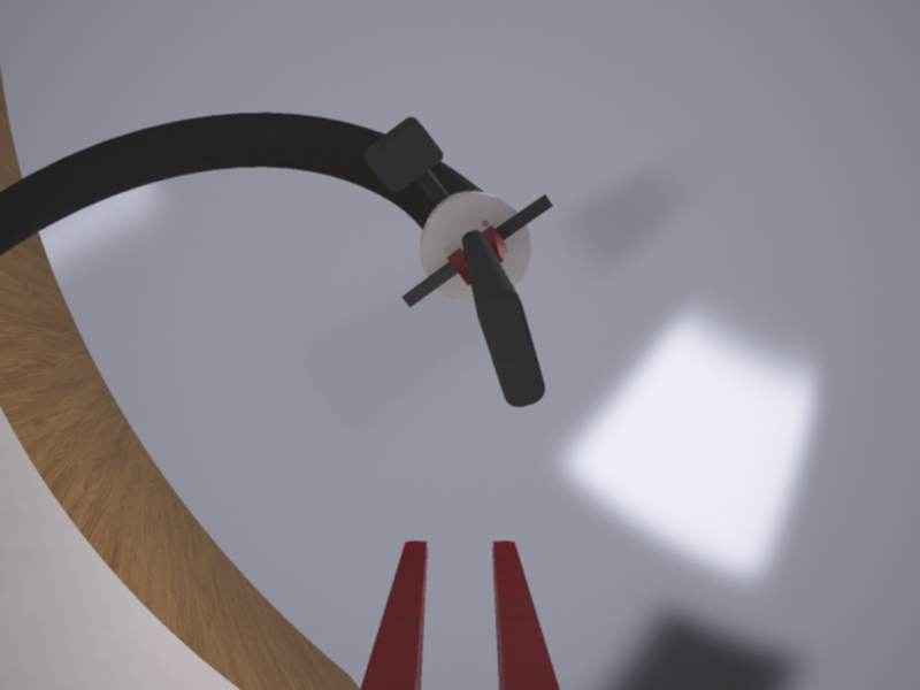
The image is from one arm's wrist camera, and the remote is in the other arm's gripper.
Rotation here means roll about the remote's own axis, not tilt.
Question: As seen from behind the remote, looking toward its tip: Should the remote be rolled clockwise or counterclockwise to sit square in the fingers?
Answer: clockwise
